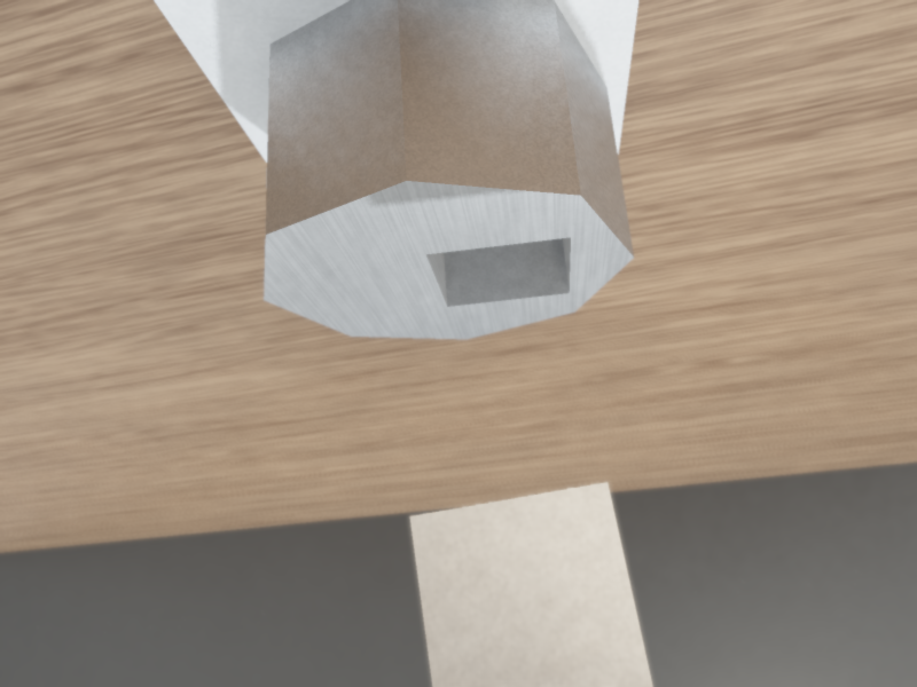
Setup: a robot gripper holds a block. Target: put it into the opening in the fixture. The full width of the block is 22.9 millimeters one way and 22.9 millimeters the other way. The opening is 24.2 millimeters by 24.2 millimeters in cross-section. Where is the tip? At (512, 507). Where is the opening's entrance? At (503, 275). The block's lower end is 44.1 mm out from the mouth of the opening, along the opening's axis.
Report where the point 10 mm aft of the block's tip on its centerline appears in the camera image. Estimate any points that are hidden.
(527, 588)
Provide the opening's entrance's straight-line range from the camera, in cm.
13.2 cm
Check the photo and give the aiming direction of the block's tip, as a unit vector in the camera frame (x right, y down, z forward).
[-0.16, -0.94, 0.32]
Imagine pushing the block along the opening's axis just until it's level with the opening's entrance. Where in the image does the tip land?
(486, 206)
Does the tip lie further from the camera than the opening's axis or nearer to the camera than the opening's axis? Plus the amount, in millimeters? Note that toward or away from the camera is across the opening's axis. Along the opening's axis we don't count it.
25.5 mm nearer
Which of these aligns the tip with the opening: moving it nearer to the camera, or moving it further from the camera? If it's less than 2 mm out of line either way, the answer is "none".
further
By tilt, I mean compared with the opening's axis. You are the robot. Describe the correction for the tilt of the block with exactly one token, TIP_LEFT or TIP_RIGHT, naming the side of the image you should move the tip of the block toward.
TIP_RIGHT
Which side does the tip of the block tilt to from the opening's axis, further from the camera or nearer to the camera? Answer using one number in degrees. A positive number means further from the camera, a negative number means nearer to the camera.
-1
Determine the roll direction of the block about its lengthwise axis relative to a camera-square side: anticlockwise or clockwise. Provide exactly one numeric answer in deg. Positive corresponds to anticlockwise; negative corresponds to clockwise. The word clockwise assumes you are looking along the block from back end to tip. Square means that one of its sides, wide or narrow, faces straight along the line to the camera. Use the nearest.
+2
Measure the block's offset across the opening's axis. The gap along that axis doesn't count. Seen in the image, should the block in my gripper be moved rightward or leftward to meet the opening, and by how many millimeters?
Rightward, 1.8 mm
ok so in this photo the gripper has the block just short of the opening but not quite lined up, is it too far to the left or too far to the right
too far to the left
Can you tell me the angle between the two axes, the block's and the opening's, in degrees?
5
